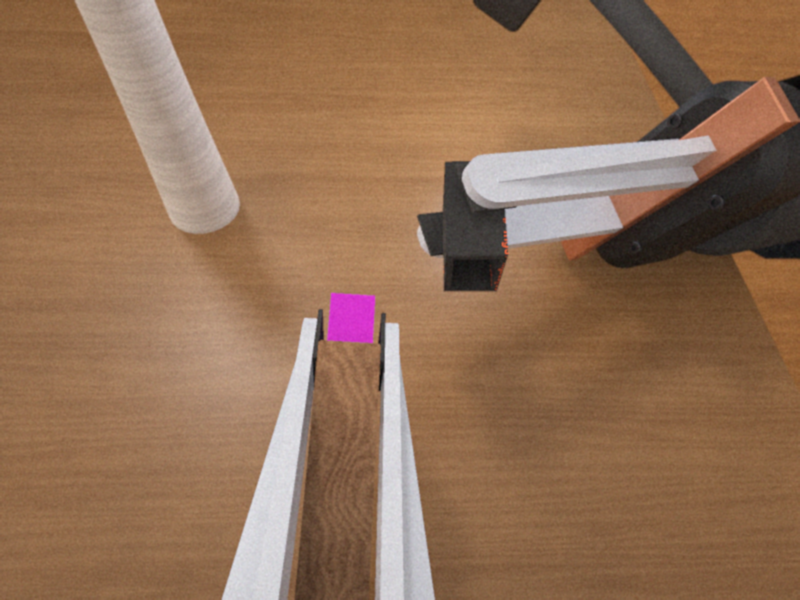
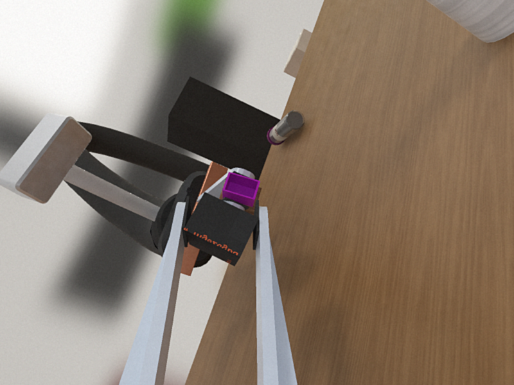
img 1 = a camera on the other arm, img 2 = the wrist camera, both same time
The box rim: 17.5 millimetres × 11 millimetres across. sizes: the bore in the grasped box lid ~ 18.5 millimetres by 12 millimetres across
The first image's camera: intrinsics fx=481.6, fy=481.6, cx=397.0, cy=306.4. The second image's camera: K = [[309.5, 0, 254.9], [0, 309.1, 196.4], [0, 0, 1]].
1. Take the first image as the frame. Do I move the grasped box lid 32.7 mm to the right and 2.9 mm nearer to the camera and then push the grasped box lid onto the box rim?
No. That move goes the wrong way. Tilt the grasped box lid's tail end 2.3 deg nearer to the camera, pivoting on its leading end. Roll it 8.6 deg anticlockwise, as seen from its tail end. Move the grasped box lid 32.7 mm to the left and 2.9 mm nearer to the camera. Then push it straight on.
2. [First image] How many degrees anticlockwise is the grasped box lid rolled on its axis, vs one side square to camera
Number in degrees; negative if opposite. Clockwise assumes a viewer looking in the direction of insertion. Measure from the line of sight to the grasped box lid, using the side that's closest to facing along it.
+5.9
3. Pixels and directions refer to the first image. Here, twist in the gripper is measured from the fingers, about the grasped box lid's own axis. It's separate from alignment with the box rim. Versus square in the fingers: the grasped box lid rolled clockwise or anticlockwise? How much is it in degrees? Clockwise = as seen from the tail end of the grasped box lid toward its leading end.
Clockwise, 23.2 deg
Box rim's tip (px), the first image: [353, 306]
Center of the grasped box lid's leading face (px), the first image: [473, 275]
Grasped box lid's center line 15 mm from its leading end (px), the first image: [471, 229]
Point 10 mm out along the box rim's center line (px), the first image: [355, 272]
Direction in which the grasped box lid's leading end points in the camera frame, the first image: [-0.03, 0.92, -0.39]
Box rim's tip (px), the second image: [241, 185]
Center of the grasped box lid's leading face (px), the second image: [220, 239]
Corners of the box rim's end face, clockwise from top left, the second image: [228, 171], [260, 181], [254, 199], [222, 190]
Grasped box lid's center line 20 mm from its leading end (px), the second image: [221, 229]
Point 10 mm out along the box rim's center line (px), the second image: [242, 178]
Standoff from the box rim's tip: 11.1 mm
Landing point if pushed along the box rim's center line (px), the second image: [220, 244]
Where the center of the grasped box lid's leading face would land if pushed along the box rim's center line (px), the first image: [474, 312]
